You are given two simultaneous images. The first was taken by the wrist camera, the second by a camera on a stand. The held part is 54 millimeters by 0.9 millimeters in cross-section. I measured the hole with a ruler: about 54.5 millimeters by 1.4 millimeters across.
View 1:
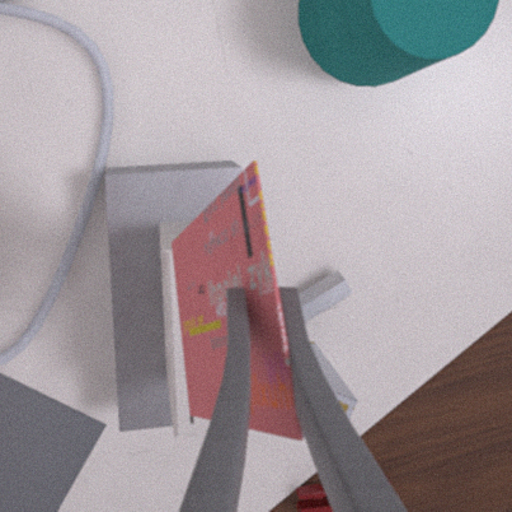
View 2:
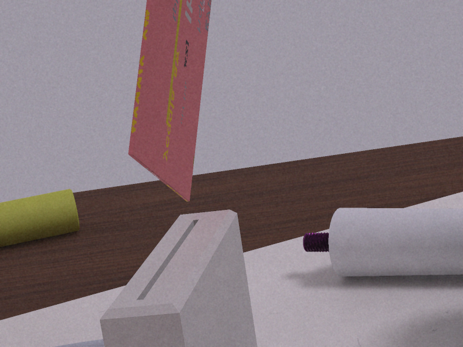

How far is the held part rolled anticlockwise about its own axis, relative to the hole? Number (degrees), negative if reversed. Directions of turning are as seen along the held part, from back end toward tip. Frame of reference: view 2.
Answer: 0
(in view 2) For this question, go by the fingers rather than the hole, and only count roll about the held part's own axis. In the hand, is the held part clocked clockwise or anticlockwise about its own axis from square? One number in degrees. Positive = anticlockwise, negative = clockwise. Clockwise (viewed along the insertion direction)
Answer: 7
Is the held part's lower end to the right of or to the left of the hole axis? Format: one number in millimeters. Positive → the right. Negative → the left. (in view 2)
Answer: 0.7
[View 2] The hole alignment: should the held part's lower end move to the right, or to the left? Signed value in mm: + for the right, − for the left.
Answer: -0.7
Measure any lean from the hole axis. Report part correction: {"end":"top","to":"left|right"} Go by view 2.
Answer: {"end":"top","to":"left"}
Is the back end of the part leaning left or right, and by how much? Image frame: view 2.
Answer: Right, 16°
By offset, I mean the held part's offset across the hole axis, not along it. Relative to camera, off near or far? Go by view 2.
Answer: Far
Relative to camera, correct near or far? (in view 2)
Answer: Near
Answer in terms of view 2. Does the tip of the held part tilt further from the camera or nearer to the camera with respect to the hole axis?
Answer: Nearer
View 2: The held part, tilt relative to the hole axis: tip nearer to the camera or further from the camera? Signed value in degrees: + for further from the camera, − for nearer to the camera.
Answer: -22
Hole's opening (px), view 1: (188, 348)
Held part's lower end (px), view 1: (181, 324)
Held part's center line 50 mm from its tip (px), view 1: (224, 308)
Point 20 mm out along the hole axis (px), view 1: (194, 374)
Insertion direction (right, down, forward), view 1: [-0.12, -0.05, 0.99]
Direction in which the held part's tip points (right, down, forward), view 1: [-0.25, 0.37, 0.89]
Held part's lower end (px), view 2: (162, 181)
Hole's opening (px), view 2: (171, 255)
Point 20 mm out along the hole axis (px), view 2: (155, 162)
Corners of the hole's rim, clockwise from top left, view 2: (192, 221), (198, 220), (144, 297), (137, 298)
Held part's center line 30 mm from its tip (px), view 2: (177, 50)
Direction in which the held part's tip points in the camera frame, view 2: [-0.10, 0.98, -0.19]
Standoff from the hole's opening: 13.0 mm
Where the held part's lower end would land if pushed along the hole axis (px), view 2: (171, 237)
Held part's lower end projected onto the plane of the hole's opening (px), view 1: (178, 310)
